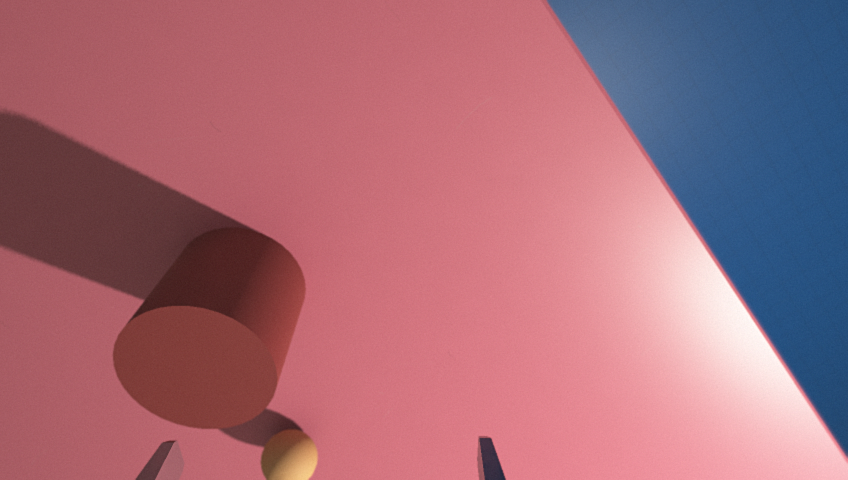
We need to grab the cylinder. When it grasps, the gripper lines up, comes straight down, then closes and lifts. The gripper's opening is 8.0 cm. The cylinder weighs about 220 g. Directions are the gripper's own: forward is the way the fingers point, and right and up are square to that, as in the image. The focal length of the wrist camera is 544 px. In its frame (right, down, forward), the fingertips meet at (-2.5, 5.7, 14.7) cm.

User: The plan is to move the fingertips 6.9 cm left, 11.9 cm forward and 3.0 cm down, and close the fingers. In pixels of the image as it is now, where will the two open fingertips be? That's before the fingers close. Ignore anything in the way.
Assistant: (144, 296) and (308, 294)

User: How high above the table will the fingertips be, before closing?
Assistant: 2.3 cm

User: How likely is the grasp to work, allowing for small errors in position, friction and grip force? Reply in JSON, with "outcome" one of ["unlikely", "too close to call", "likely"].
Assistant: {"outcome": "likely"}

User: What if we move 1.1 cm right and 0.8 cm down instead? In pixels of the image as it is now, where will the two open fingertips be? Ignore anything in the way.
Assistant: (228, 471) and (517, 466)

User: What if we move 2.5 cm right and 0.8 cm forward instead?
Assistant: (281, 428) and (564, 424)

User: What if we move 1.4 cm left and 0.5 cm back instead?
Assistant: (119, 469) and (427, 465)

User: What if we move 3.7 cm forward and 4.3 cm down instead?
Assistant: (244, 450) and (463, 447)

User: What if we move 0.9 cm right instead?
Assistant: (212, 451) and (509, 446)

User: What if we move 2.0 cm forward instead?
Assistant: (206, 397) and (471, 393)

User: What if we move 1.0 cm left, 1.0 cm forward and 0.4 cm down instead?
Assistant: (160, 434) and (437, 430)
